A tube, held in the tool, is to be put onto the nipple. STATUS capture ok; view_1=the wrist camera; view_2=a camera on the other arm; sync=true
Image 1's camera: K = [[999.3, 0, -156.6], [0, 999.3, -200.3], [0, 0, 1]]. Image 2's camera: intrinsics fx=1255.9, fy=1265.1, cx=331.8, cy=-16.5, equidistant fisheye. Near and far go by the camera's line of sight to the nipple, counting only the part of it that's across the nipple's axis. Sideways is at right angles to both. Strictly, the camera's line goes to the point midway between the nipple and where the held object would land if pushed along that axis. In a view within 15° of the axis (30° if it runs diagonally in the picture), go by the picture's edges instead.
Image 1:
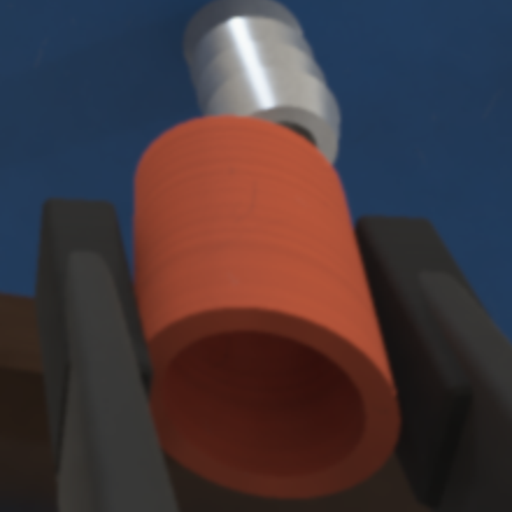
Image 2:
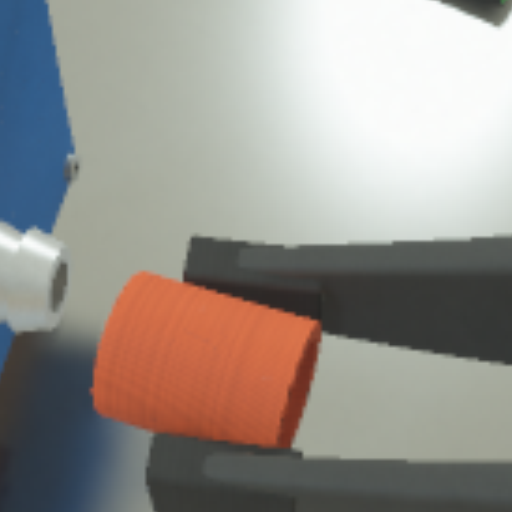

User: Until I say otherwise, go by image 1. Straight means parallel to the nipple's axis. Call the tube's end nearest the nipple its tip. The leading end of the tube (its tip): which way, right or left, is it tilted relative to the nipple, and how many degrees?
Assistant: Right, 6°
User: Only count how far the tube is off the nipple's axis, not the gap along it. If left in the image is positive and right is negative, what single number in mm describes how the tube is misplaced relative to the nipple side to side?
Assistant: +6.8 mm
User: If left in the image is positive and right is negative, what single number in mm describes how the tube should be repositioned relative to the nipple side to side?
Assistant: -6.8 mm
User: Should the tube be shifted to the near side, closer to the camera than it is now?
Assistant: No
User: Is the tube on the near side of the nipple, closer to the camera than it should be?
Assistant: Yes
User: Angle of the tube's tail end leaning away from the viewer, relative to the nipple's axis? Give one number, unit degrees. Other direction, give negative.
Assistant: -3
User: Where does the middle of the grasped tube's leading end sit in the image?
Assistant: [236, 196]
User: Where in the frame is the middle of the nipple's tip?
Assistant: [281, 148]
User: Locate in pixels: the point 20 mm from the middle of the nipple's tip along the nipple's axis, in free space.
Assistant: [328, 272]
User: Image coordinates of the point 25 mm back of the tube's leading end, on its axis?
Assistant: [258, 382]
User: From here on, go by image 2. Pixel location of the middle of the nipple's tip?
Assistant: [59, 287]
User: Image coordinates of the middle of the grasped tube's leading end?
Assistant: [122, 342]
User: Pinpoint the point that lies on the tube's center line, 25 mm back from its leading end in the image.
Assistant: [282, 391]
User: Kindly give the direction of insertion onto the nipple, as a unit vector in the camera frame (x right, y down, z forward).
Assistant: [-0.99, -0.14, 0.10]
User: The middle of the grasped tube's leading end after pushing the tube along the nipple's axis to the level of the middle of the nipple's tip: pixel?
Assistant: [40, 325]
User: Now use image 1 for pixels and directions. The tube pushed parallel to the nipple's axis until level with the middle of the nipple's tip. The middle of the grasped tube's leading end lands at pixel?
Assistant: [214, 123]
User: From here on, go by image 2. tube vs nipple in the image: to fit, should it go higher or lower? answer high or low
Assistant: high
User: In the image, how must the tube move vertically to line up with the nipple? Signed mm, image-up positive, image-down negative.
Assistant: +6.4 mm
